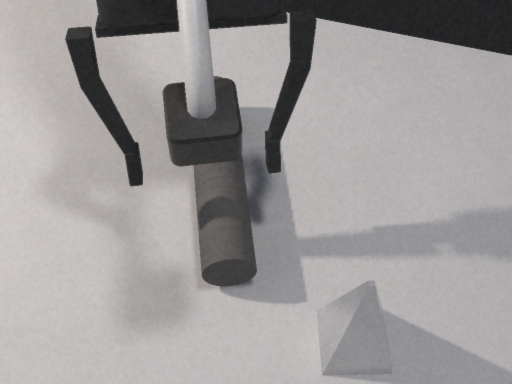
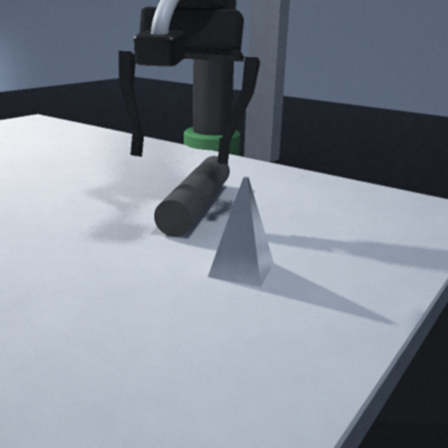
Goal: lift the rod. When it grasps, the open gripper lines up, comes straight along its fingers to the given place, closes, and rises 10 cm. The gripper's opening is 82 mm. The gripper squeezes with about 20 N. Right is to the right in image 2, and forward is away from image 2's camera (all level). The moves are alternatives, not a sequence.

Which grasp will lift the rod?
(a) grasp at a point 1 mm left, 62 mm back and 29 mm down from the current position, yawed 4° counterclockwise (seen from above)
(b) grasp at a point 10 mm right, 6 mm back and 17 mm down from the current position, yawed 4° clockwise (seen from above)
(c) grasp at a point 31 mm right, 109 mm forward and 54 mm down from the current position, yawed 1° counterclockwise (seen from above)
(c)

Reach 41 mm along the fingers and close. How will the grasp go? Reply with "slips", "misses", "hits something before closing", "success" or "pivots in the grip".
success

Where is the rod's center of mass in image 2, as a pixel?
[196, 191]

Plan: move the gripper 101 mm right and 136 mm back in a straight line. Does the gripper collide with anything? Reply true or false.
true

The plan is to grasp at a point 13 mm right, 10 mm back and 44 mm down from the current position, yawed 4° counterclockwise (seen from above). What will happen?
It's held firmly, and lifts cleanly.

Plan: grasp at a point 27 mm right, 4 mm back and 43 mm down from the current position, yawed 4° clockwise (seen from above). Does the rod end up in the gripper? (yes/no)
yes

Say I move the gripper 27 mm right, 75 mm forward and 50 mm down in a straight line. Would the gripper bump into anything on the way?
No

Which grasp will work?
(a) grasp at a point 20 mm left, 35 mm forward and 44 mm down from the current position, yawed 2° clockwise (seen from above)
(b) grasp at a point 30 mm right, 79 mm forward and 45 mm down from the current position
(b)

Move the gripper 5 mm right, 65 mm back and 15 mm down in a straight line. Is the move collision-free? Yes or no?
Yes

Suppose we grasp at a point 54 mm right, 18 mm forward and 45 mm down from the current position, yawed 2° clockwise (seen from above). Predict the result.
A finger hits the rod on the way in.

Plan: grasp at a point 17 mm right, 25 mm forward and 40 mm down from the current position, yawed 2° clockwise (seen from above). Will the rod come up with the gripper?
Yes.

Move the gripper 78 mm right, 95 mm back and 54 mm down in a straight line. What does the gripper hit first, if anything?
The rod

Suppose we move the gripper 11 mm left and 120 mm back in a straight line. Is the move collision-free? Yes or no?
Yes
